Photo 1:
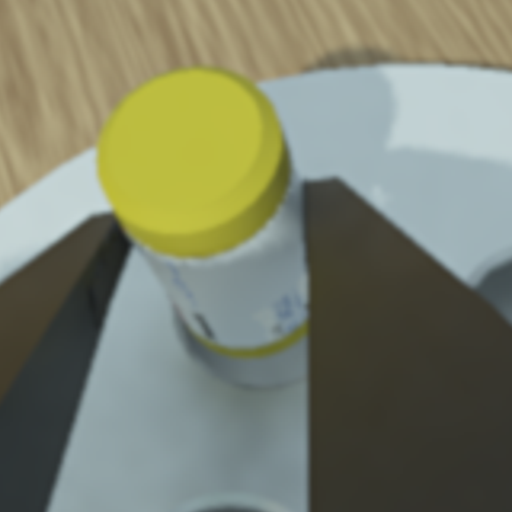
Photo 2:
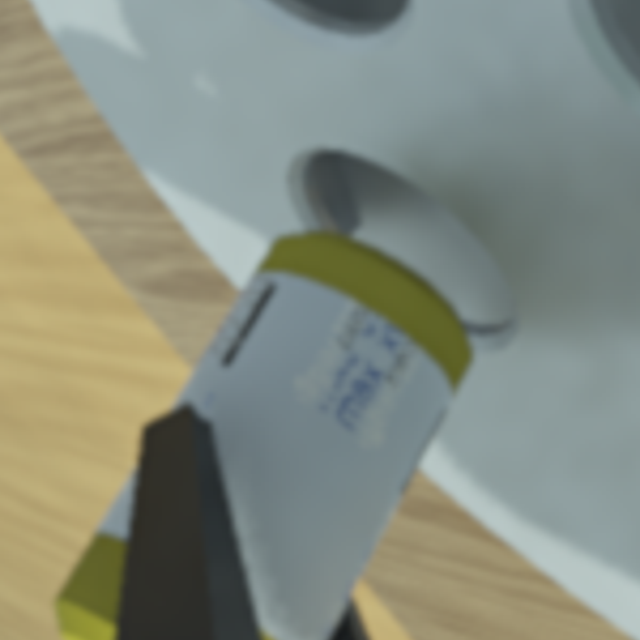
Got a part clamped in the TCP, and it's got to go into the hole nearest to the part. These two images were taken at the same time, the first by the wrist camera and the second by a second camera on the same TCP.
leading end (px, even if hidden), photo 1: (256, 289)
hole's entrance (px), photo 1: (264, 301)
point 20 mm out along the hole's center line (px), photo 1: (259, 232)
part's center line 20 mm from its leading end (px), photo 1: (228, 230)
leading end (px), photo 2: (377, 287)
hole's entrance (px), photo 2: (397, 251)
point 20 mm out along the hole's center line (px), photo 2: (277, 393)
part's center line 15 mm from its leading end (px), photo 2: (306, 412)
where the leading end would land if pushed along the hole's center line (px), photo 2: (402, 258)
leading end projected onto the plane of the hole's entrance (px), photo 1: (257, 302)
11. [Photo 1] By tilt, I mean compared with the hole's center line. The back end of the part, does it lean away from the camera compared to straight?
No
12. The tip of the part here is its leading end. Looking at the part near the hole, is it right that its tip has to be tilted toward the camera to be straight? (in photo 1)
Yes
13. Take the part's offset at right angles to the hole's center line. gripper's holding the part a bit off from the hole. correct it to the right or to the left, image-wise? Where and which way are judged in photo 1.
to the right
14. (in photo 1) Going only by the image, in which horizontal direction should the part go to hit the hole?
Rightward
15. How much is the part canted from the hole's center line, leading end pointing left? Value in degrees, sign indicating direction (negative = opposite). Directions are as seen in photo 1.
-9
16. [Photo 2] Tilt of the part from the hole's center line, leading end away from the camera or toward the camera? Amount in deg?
3° toward
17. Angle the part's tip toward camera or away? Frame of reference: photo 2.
away
